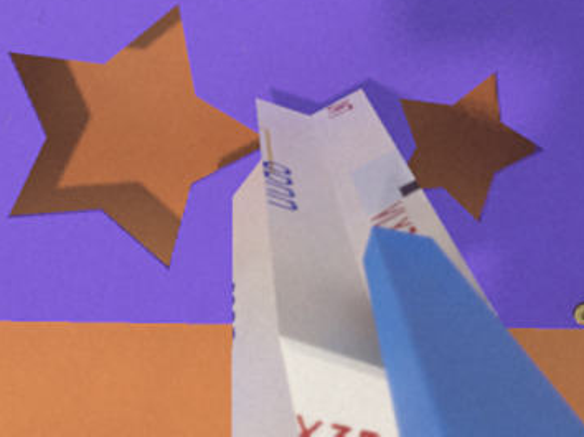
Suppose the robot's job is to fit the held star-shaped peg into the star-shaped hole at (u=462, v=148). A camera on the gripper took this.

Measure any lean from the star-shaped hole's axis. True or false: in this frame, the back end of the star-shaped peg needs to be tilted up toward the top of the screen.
False

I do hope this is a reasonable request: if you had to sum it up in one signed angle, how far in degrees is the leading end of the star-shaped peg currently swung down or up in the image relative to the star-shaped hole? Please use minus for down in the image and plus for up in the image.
-3°

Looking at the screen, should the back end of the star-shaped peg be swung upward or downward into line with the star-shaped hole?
downward

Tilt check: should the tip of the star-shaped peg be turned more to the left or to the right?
left

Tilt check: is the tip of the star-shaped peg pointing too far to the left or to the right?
right

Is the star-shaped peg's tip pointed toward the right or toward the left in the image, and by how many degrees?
Toward the right, 4°

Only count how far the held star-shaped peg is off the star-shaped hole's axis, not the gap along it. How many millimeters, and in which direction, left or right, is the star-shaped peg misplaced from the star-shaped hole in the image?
43.3 mm, left

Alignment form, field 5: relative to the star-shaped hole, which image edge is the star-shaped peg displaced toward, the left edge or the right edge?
Left edge

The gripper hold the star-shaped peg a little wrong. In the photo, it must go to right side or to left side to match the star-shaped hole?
Right side

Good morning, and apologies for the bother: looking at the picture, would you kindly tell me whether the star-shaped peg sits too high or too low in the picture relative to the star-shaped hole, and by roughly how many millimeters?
Too high, by 5.7 mm

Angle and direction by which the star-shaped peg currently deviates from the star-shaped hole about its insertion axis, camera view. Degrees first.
10° clockwise
